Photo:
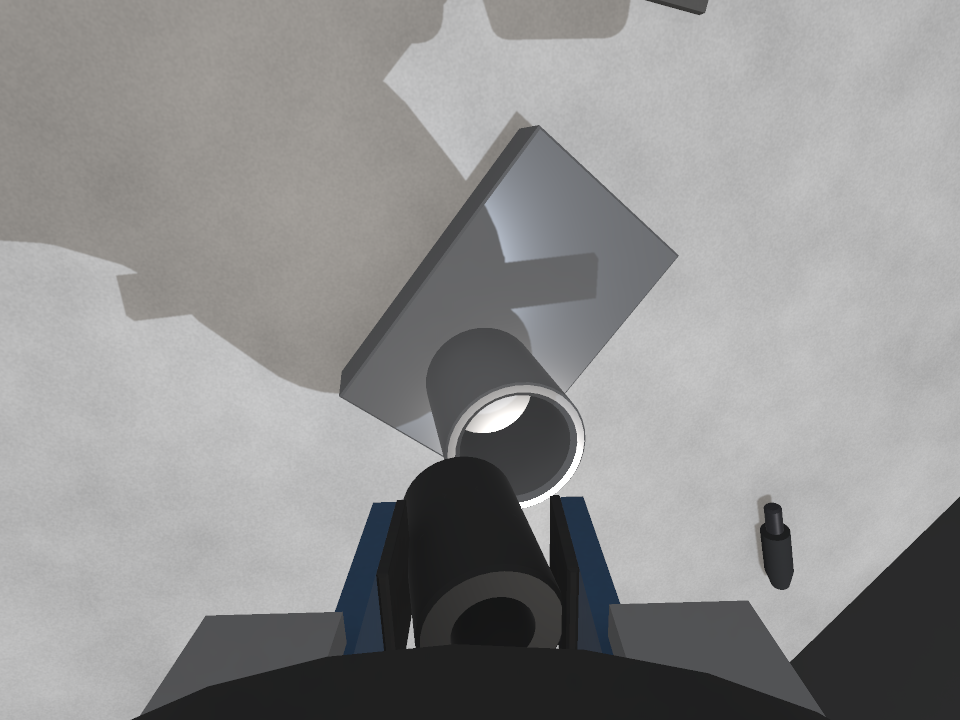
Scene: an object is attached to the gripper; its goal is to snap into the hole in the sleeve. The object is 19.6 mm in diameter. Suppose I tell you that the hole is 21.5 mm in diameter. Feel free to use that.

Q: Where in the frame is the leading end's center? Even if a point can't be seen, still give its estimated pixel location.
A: [458, 507]
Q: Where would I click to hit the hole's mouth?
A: [517, 450]
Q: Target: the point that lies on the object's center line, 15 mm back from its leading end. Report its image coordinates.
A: [474, 563]
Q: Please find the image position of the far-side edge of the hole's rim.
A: [533, 494]
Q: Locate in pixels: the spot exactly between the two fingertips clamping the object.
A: [480, 548]
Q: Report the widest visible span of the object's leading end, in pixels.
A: 114 px
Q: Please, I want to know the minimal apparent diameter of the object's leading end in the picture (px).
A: 95 px
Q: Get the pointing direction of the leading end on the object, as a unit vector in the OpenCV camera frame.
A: [-0.19, -0.31, 0.93]
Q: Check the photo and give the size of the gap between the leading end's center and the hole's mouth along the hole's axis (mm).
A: 7.5 mm
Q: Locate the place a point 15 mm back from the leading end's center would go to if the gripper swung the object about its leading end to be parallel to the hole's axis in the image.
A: [474, 567]
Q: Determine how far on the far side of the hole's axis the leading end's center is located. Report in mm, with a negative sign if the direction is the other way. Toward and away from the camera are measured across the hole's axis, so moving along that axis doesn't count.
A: 1.5
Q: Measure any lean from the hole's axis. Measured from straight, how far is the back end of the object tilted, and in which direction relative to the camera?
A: 2.2°, toward the camera
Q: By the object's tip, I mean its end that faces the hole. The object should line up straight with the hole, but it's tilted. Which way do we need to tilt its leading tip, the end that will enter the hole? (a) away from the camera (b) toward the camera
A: b
